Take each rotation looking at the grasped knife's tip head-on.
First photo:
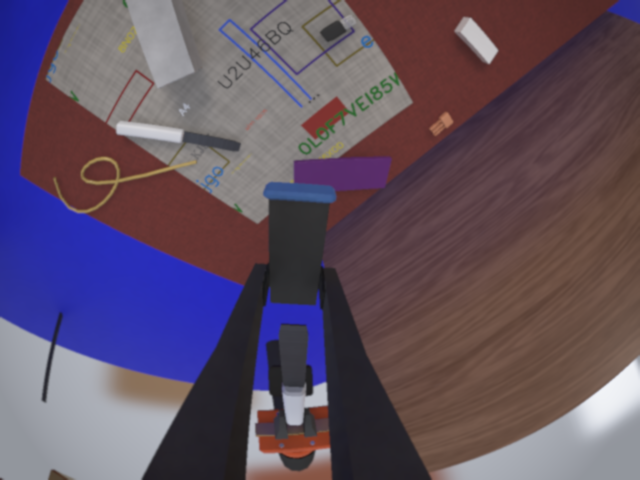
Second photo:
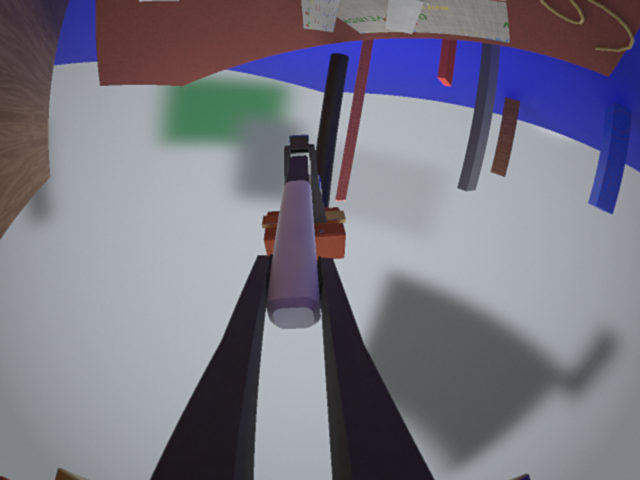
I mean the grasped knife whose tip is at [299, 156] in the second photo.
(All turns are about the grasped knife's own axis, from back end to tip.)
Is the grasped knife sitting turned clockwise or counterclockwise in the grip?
clockwise
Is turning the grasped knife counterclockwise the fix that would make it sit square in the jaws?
yes
